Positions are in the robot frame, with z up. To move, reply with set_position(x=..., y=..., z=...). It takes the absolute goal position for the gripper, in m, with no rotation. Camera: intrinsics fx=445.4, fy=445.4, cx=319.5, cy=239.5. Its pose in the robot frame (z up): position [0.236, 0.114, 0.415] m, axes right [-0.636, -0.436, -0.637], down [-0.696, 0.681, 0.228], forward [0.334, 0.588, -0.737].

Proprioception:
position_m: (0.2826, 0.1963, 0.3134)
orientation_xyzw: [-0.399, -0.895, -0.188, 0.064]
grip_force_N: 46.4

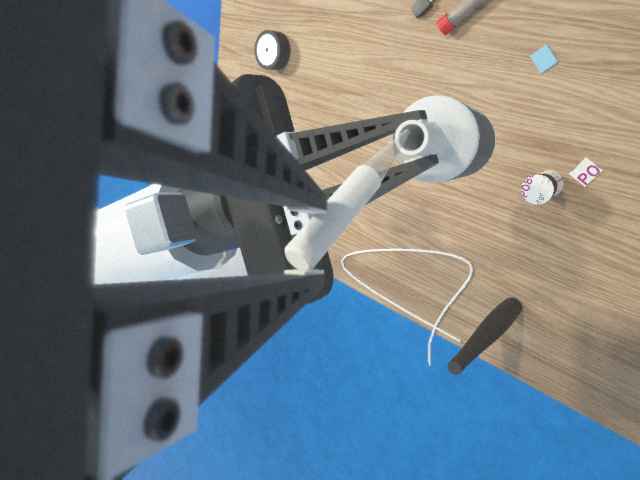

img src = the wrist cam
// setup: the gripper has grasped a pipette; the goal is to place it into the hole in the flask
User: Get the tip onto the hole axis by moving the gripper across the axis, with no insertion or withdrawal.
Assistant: set_position(x=0.2851, y=0.2001, z=0.3144)

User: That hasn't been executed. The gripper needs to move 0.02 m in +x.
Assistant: set_position(x=0.3026, y=0.1963, z=0.3134)
